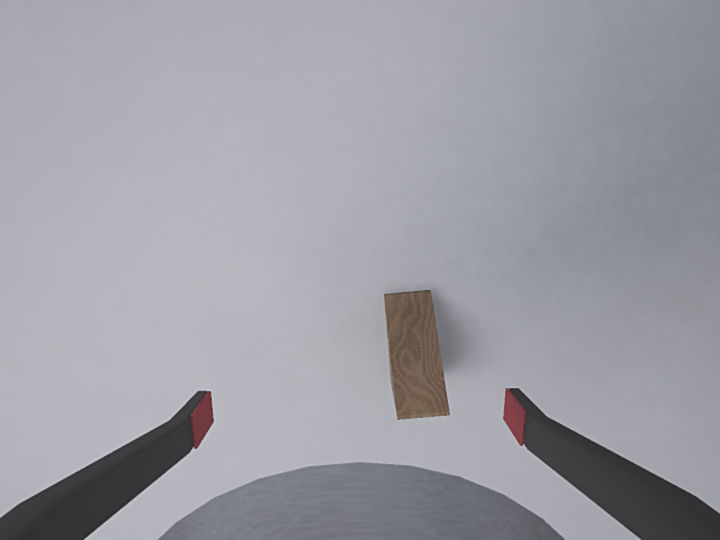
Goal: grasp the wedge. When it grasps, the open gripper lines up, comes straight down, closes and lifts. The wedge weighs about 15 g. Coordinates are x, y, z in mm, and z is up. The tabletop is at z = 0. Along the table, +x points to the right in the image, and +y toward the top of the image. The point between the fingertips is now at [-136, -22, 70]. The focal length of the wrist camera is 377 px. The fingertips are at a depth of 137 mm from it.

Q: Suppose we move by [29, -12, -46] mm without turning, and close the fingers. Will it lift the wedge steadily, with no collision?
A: Yes

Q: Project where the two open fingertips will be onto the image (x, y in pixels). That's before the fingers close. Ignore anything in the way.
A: [309, 375] and [524, 373]

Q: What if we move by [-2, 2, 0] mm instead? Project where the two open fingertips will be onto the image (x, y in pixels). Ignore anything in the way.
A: [207, 400] and [499, 398]

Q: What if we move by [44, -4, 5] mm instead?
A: [332, 422] and [630, 419]
